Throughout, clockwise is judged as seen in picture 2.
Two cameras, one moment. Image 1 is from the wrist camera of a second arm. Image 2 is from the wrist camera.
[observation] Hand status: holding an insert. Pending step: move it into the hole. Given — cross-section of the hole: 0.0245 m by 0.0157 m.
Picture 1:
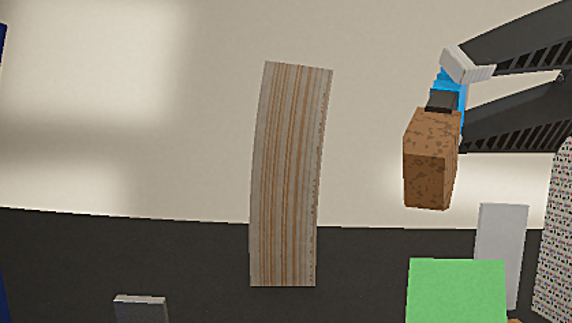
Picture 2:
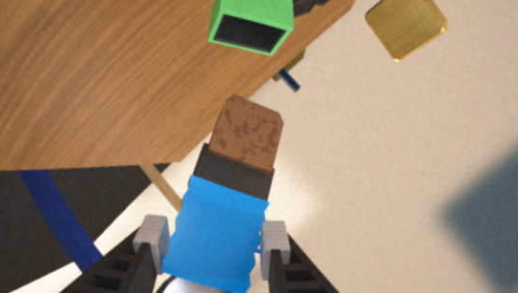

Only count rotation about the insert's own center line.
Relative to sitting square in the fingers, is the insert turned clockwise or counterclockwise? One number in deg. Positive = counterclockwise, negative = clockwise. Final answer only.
-16
